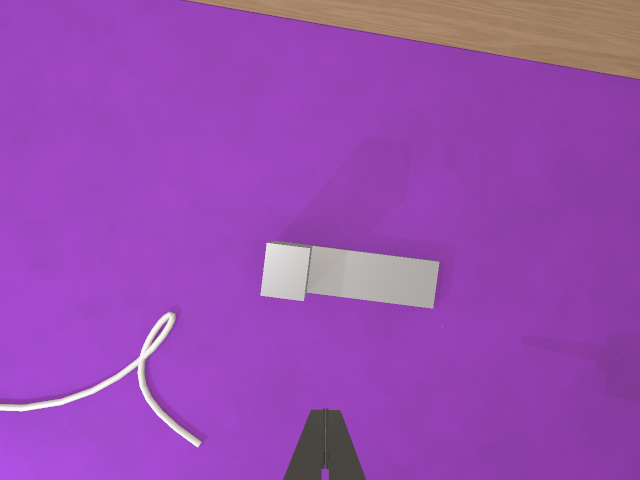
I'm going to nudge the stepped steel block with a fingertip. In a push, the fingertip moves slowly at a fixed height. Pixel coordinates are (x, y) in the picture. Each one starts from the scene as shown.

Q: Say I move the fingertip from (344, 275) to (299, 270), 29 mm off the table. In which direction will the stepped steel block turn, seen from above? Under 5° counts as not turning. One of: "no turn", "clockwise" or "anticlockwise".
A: no turn

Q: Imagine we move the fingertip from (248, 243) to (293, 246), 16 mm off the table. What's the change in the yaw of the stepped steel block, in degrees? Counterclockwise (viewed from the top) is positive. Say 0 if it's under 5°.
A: -11

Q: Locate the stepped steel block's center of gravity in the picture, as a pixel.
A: (321, 271)

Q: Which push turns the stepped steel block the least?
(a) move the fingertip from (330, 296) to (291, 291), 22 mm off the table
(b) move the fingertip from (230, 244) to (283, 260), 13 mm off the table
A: (b)

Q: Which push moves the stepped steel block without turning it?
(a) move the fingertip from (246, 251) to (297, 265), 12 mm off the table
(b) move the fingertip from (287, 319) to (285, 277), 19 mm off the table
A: (a)

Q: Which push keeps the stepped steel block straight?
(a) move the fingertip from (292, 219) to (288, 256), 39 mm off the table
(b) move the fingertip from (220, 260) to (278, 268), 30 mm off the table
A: (b)

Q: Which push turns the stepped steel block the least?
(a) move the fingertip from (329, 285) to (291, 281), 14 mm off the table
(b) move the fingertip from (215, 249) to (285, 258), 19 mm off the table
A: (b)
